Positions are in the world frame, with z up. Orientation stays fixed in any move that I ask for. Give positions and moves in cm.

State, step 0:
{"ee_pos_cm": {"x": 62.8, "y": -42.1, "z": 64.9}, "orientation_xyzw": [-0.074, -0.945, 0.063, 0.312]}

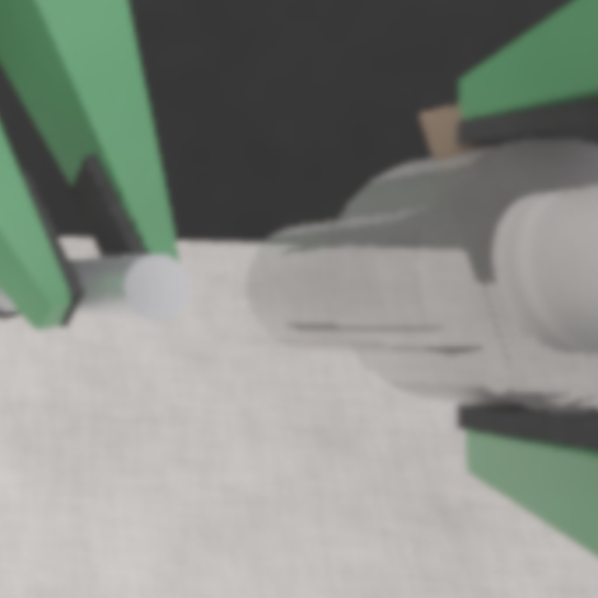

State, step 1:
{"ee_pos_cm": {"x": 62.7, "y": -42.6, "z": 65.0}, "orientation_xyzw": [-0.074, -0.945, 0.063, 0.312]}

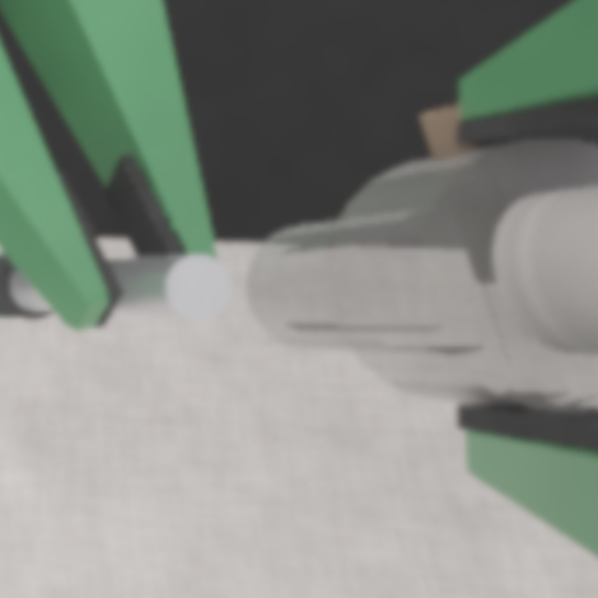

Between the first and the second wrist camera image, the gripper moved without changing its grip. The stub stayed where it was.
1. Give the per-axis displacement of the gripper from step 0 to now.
{"x": -0.1, "y": -0.5, "z": 0.1}
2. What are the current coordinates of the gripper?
{"x": 62.7, "y": -42.6, "z": 65.0}
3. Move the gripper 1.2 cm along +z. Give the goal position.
{"x": 62.7, "y": -42.6, "z": 66.2}
